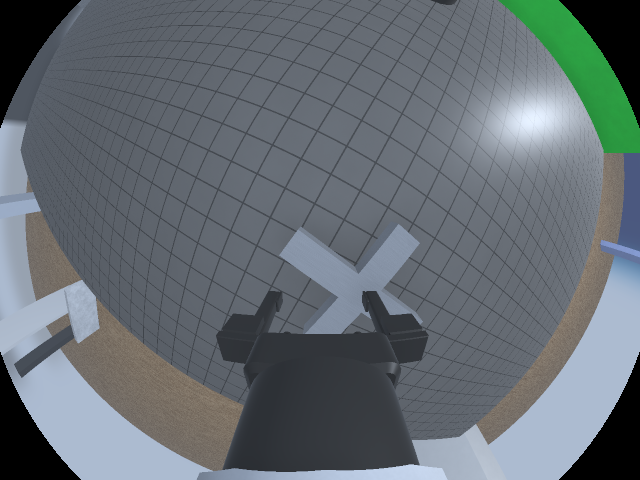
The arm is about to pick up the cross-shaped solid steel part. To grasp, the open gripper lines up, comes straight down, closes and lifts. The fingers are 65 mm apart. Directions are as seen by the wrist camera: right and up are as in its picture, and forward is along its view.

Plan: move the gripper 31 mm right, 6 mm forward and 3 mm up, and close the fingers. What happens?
It's held firmly, and lifts cleanly.

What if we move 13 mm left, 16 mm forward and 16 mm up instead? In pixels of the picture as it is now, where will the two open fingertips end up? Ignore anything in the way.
[270, 273] and [344, 273]

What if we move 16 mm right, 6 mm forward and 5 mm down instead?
[302, 300] and [378, 299]
